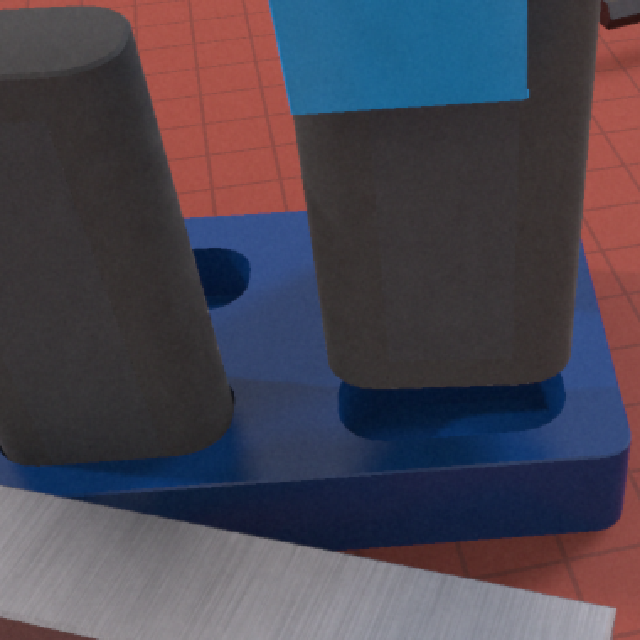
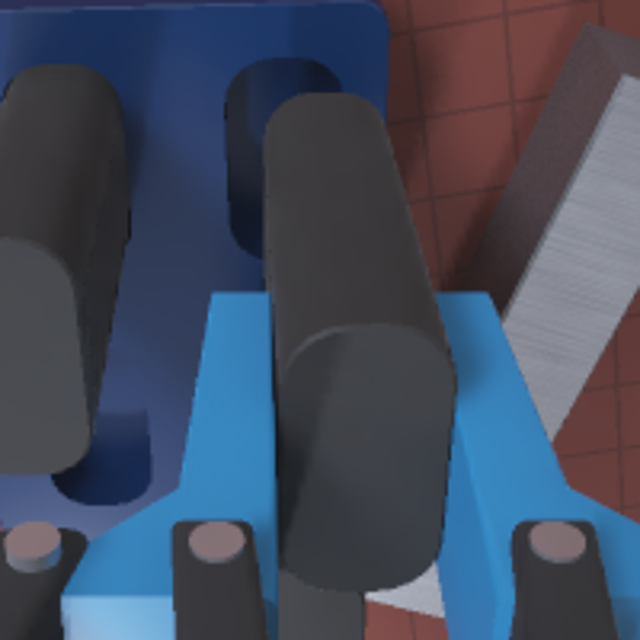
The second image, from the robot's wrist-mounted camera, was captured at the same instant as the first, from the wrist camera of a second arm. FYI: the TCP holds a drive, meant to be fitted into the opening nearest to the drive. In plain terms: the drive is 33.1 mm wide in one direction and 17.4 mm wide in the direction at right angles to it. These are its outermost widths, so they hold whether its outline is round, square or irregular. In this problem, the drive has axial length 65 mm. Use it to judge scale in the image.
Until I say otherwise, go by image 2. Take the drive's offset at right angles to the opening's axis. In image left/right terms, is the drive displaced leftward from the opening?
No
